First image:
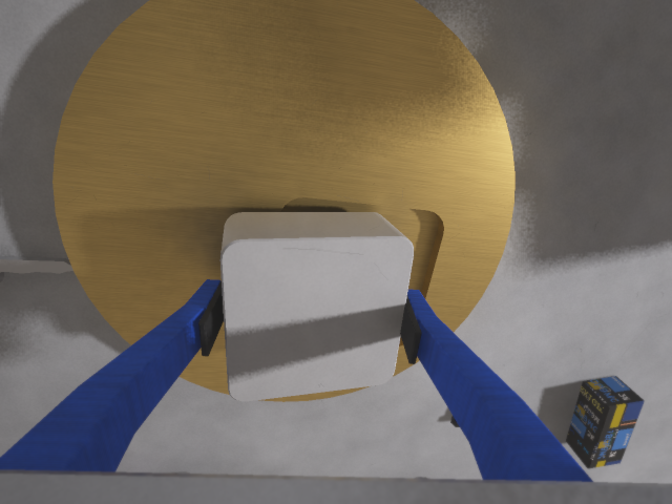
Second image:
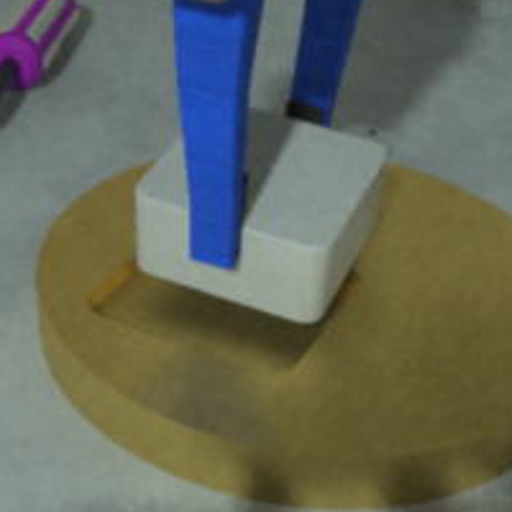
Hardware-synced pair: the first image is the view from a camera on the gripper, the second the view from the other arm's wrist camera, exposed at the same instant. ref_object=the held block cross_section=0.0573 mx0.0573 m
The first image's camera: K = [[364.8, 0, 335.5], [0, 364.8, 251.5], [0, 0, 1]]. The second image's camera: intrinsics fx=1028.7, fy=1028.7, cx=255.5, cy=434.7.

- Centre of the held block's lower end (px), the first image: [306, 284]
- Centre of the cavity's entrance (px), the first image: [354, 280]
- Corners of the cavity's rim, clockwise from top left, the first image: [280, 194], [449, 212], [412, 347], [268, 342]
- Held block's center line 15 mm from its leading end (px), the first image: [313, 305]
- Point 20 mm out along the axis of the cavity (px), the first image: [364, 308]
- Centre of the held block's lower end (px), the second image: [259, 242]
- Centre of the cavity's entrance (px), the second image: [229, 288]
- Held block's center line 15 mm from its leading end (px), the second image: [263, 200]
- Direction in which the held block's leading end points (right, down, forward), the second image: [-0.07, 0.67, 0.74]
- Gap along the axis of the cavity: 6 mm
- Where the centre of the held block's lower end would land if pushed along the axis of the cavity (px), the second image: [257, 258]
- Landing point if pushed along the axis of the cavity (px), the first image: [305, 277]
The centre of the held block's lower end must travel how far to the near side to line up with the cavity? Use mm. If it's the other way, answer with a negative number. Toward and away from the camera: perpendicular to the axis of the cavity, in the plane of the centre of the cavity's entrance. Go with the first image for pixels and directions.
-6
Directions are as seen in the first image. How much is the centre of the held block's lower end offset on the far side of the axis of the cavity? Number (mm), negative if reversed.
-6
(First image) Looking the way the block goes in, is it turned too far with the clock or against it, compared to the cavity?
Against it
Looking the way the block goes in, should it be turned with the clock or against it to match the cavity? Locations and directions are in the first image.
With it
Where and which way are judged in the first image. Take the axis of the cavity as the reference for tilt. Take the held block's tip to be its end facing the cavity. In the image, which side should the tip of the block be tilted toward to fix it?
Right
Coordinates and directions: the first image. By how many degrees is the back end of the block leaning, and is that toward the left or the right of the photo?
6.3°, toward the right.
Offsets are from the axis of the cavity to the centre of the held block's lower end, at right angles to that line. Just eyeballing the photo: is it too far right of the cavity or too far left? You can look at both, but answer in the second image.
It's too far right.
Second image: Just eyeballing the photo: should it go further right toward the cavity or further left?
It should go further left.
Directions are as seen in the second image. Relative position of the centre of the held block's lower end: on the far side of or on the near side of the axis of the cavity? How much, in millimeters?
Far side, 18 mm
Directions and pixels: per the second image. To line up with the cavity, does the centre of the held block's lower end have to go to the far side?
No
